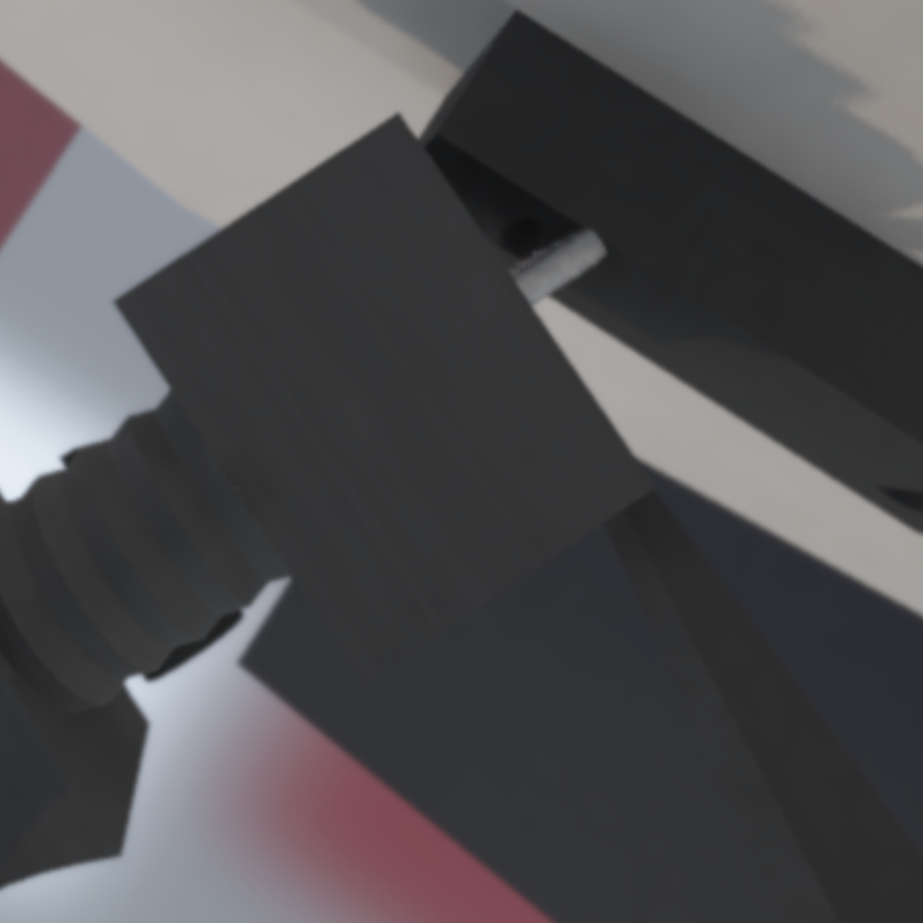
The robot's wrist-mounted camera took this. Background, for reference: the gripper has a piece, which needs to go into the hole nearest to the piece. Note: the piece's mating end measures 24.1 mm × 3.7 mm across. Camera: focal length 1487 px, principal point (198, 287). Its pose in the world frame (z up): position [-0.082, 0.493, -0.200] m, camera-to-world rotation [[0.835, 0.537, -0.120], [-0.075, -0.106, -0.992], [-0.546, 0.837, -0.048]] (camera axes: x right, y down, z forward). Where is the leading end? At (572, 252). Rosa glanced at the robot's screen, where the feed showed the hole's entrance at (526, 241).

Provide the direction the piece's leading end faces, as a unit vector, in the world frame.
[0.39, -0.04, -0.92]

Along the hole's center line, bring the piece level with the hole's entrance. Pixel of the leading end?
(577, 244)

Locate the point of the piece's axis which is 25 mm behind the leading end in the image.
(382, 379)

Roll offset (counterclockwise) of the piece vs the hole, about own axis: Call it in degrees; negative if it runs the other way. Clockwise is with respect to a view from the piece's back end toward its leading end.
+1

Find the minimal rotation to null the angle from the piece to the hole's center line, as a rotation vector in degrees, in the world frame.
[2, 23, 0]

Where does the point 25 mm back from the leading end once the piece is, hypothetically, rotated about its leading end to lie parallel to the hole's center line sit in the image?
(449, 445)

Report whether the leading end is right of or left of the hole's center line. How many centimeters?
0.5 cm right

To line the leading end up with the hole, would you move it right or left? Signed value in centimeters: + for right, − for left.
-0.5

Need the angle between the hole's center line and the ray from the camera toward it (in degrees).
79

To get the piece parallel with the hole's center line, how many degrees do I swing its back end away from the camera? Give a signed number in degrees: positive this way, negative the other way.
+4

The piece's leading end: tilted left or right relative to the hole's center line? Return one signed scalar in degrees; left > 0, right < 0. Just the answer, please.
-23

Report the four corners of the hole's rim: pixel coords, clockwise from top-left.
(485, 237), (528, 214), (575, 244), (525, 263)

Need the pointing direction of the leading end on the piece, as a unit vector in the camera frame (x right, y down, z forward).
[0.83, -0.55, 0.04]

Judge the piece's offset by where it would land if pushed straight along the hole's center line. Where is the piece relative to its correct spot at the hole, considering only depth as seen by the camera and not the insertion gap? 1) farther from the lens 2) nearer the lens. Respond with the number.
2

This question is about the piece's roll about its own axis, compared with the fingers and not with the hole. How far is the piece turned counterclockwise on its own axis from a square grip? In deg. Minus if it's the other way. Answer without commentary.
0

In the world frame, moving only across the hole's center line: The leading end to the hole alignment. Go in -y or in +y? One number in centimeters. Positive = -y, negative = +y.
+1.4
